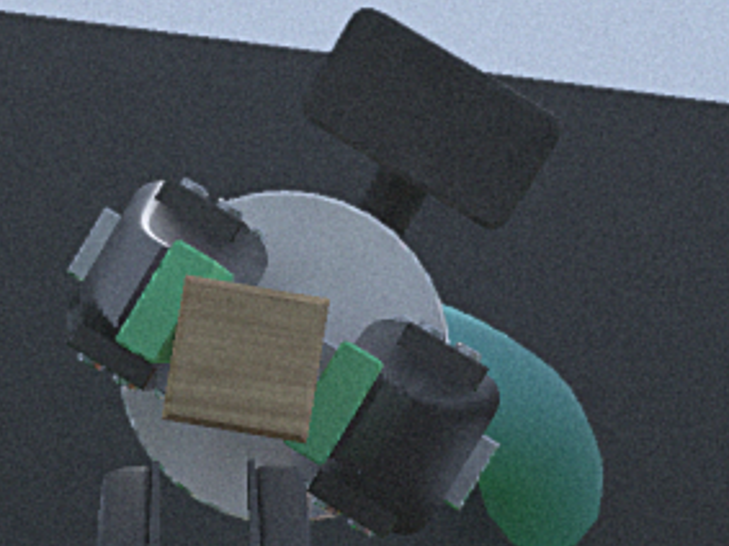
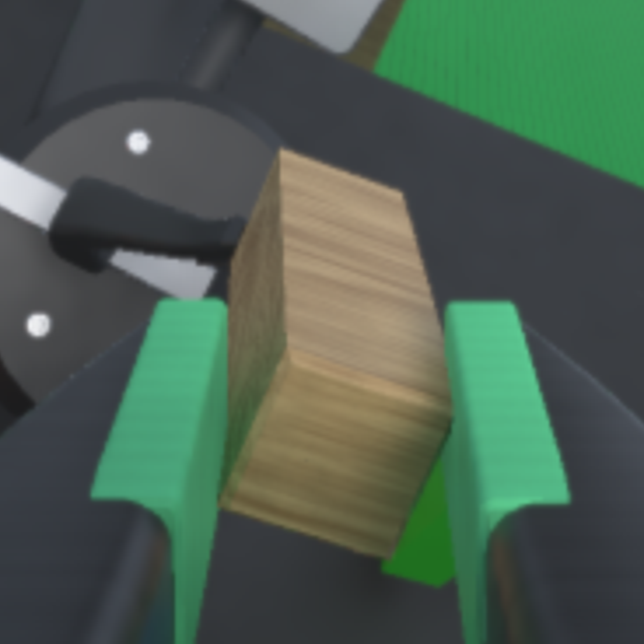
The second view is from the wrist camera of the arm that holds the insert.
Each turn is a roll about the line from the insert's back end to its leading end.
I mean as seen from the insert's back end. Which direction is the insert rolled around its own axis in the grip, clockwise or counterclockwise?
Clockwise
